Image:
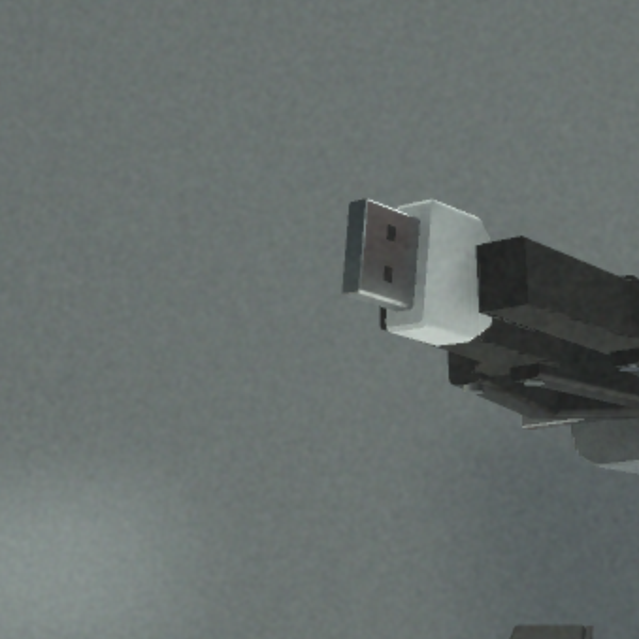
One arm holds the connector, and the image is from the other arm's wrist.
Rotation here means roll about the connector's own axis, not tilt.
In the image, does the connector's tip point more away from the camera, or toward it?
Toward
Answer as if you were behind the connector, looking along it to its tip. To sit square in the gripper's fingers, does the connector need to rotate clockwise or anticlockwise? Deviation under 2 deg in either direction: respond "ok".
Clockwise
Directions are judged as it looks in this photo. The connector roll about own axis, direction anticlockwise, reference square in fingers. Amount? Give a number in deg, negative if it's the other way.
-6
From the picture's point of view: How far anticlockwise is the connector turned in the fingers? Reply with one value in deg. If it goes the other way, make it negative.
-6
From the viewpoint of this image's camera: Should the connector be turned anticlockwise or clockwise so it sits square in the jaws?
Anticlockwise
